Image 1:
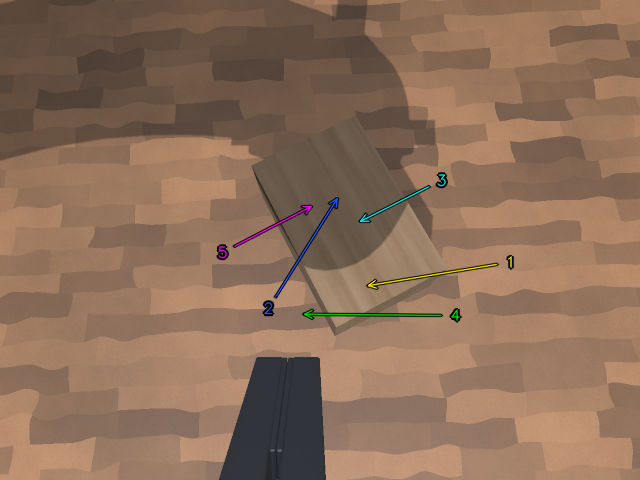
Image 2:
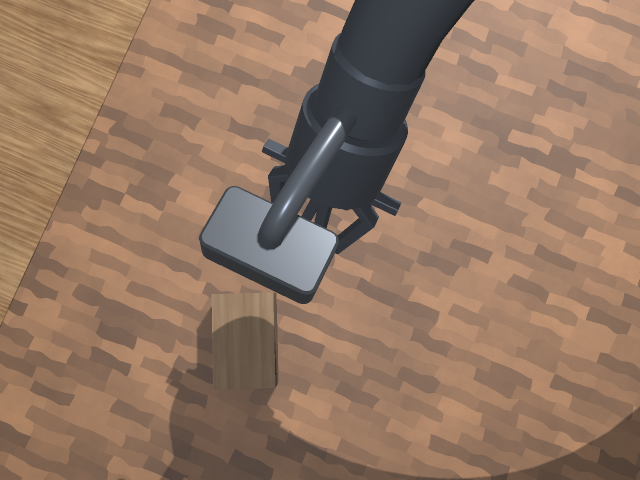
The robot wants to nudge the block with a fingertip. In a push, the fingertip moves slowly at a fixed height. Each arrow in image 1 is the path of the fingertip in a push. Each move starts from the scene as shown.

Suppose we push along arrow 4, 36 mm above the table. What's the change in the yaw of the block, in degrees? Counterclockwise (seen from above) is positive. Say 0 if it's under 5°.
-20

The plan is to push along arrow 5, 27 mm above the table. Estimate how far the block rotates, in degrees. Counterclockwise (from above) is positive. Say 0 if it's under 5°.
-21

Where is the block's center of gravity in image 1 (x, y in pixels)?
(344, 229)
